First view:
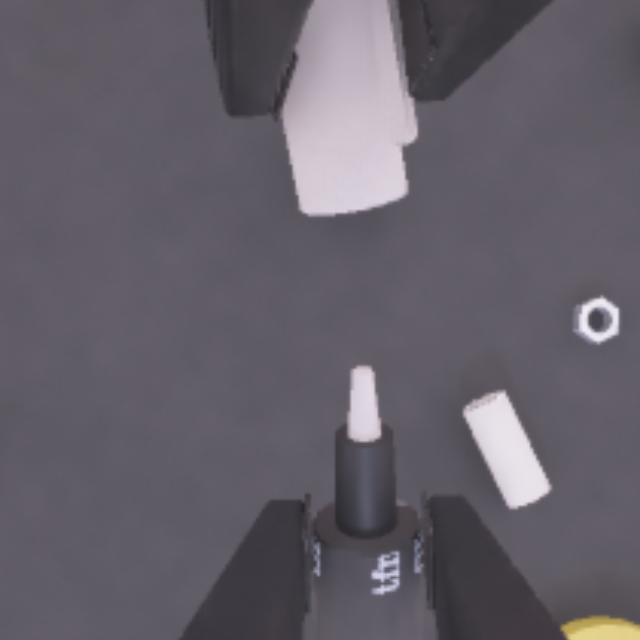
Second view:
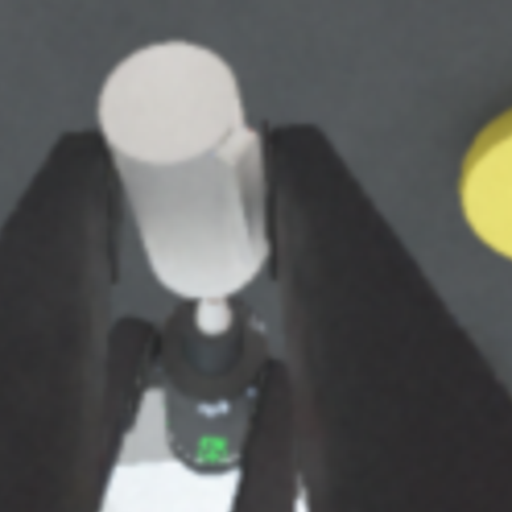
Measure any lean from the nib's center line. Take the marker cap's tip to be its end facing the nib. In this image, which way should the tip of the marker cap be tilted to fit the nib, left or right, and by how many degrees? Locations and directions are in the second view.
Left, 7 degrees
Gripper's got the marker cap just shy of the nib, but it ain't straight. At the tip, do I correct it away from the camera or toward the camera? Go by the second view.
Away
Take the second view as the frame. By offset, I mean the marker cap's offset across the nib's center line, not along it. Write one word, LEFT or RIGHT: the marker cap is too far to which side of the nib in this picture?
LEFT
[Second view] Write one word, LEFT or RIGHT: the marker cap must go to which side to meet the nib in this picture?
RIGHT
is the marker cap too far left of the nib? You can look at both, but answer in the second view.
yes
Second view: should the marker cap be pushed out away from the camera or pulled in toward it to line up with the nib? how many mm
pushed out away from the camera, 1.5 mm
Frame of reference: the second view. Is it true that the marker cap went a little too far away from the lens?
No
